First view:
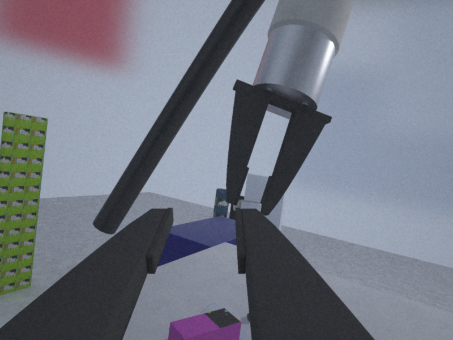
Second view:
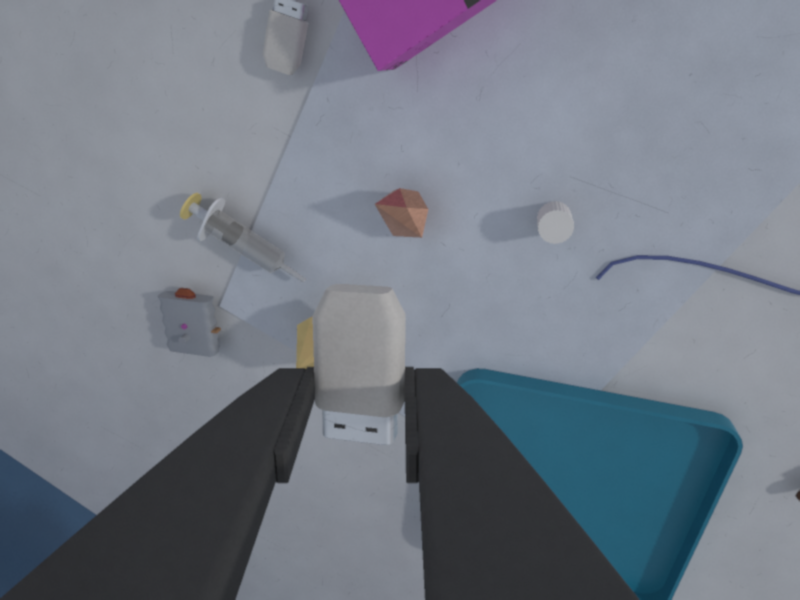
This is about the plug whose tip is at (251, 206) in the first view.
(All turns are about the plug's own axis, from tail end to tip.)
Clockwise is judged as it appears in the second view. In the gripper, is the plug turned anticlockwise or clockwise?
clockwise
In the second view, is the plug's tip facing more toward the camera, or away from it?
away
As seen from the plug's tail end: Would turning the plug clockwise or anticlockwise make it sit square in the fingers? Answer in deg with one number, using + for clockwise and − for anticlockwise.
-12
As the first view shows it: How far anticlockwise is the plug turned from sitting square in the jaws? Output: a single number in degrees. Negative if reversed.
12
